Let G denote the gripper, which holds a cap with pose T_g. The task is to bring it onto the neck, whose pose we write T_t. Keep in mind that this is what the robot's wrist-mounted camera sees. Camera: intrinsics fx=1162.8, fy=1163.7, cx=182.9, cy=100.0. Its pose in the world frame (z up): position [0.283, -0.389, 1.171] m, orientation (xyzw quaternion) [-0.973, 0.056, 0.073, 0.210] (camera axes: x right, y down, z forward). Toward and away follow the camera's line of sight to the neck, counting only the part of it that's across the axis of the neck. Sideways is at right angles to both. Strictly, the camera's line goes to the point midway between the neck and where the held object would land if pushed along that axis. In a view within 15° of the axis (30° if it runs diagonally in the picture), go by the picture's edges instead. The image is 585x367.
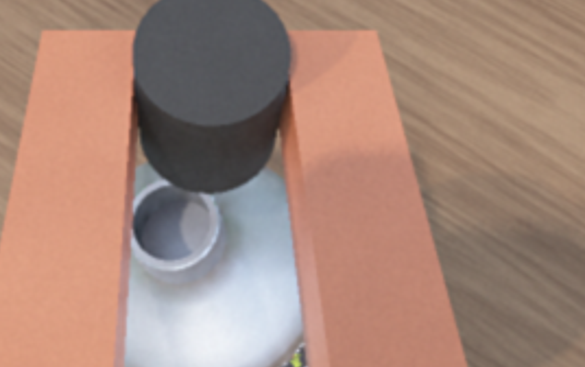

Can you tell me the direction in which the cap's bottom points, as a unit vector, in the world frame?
[-0.17, 0.01, -0.99]
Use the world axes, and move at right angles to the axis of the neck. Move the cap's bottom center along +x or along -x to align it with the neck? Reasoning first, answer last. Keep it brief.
Move right ≈ -11.9 mm, along [0.94, 0.33, 0.00]
Move to the far side ≈ -0.7 mm, along [-0.33, 0.94, 0.00]
x: -11.9 × 0.94 + -0.7 × -0.33 = -11.0 mm
Answer: -x
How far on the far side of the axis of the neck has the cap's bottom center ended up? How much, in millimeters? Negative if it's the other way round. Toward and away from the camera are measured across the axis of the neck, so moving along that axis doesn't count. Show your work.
Bottom at (207,129), neck at (171,222)
Gap along the axis ≈ 27.6 mm
Pushed straight on, it lands at (230,189)
Its miss has a component of 3.8 px to the far side
Scale that way ≈ 5.4 px/mm
Offset = 3.8 / 5.4 = 0.7 mm
Answer: 0.7
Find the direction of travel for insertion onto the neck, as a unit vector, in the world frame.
[0.00, 0.00, -1.00]
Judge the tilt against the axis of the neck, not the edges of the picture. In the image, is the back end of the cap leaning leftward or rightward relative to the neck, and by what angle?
Rightward, 9°
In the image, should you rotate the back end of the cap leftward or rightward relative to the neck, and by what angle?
Leftward, 9°
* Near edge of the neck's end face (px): (190,264)
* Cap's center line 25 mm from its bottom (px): (211,56)
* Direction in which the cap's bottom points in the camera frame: [0.00, 0.41, 0.91]
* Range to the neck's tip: 20.3 cm
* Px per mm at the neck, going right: 5.8
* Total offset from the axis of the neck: 11.9 mm
